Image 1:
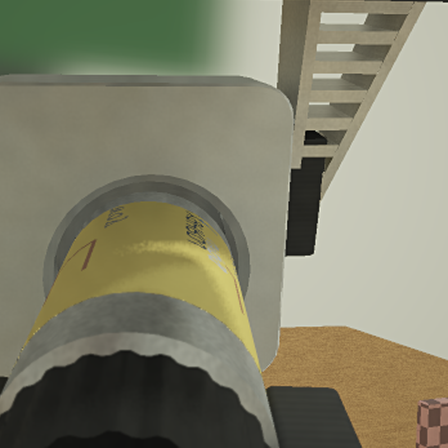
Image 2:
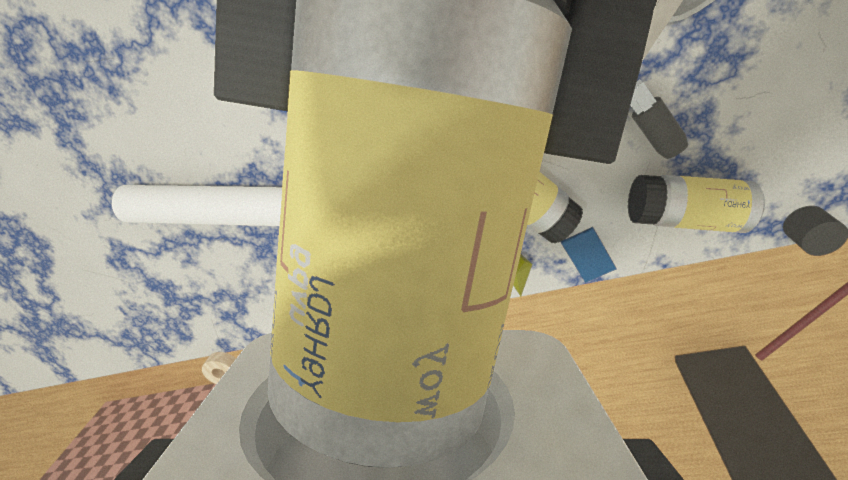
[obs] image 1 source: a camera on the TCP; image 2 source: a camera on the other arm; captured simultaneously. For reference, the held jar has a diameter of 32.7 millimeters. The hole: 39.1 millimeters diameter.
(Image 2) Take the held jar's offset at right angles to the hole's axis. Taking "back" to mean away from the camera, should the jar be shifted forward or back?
back
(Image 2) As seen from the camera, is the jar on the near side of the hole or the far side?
near
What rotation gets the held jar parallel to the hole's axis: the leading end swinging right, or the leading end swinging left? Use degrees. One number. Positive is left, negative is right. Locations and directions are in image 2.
-9
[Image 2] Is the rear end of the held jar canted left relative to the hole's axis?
No
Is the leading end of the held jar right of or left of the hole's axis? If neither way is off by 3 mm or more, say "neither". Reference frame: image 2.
neither
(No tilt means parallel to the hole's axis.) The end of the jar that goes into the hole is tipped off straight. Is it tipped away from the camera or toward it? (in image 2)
away
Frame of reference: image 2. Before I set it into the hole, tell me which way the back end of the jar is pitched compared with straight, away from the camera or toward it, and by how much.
Toward the camera by 2°
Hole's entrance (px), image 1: [148, 275]
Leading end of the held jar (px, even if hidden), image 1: [151, 267]
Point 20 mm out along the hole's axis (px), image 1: [161, 325]
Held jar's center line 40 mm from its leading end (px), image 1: [138, 388]
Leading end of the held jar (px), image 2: [377, 396]
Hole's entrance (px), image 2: [380, 399]
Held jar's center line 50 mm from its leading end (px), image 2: [429, 56]
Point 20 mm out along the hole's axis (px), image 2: [377, 284]
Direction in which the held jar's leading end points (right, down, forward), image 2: [-0.16, 0.95, 0.28]
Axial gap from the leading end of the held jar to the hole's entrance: 2.4 mm
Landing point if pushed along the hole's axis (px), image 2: [377, 410]
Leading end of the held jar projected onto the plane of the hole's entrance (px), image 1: [149, 262]
